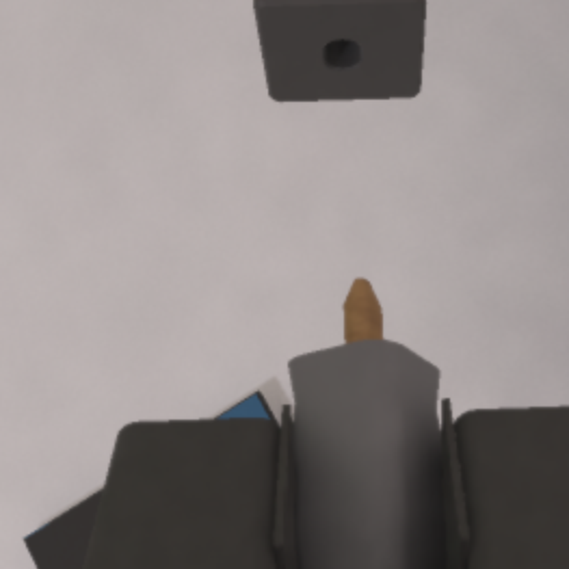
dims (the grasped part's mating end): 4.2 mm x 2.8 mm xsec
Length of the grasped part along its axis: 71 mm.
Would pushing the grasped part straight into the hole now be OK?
No. Tilt the grasped part's back end 3° farther from the camera, pivoting on its leading end. Roll it 29° clockwise, as seen from its back end. Shift the grasped part 1.0 mm left and 0.7 mm farther from the camera. Then slide it straight in.
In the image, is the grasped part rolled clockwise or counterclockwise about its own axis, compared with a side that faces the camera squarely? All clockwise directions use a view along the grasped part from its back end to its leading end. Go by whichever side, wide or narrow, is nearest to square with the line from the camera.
counterclockwise
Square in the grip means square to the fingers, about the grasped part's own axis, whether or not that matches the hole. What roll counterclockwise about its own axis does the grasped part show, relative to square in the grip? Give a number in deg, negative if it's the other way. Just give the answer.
29
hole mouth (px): (342, 55)
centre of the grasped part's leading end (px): (361, 281)
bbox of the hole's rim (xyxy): [324, 40, 360, 69]
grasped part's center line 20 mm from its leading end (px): (370, 497)
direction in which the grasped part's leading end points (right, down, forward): [-0.04, -0.97, 0.22]
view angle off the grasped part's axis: 66°
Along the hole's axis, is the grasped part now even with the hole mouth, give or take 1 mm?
no
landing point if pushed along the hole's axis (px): (353, 51)
